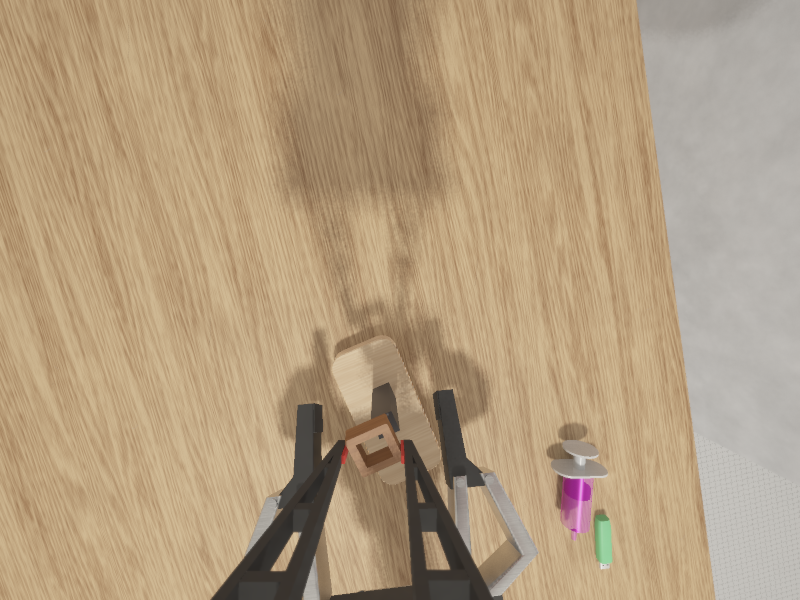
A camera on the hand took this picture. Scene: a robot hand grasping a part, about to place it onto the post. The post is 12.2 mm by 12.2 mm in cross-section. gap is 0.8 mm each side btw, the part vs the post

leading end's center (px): (373, 439)
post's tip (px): (385, 425)
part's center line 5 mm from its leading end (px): (374, 445)
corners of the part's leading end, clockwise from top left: (344, 430), (385, 412), (401, 447), (362, 464)
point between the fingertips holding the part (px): (375, 443)
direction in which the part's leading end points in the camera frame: [-0.11, -0.20, 0.97]
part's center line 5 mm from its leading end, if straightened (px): (373, 444)
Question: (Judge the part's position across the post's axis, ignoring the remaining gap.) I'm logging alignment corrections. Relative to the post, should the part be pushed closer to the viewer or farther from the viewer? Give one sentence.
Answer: It should be pushed closer to the viewer.
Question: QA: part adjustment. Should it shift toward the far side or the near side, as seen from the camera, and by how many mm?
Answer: Near side, 1 mm
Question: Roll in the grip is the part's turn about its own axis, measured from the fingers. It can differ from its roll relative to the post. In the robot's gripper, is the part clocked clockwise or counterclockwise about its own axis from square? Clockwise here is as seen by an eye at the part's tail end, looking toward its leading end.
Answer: counterclockwise
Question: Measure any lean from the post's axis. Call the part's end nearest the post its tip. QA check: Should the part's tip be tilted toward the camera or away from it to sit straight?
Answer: The tip should be tilted 6° away from the camera.
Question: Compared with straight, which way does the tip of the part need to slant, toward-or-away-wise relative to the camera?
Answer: Away from the camera
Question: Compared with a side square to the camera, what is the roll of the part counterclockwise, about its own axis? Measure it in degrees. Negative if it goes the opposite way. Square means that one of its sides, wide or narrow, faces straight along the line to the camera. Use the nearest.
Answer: 20
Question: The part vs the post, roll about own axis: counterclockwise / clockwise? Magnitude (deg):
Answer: 0°
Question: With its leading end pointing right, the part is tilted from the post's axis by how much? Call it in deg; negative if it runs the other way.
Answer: -3
